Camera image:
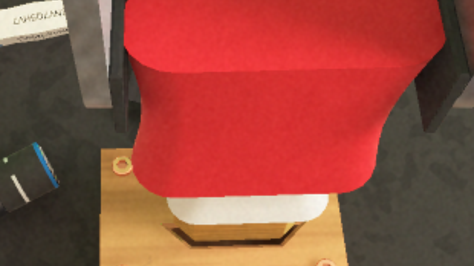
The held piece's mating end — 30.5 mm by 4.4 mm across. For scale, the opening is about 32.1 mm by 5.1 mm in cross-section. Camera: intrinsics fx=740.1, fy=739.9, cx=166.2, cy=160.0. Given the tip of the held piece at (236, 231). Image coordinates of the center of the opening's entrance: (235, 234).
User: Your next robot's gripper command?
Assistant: It's lined up and straight, so slide it straight in.
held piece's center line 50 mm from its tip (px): (259, 129)
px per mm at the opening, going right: 4.1
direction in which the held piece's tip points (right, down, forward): [0.00, 0.46, 0.89]
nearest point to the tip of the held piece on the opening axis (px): (235, 232)
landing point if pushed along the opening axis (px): (236, 233)
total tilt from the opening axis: 0 degrees
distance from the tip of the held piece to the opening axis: 0.3 mm
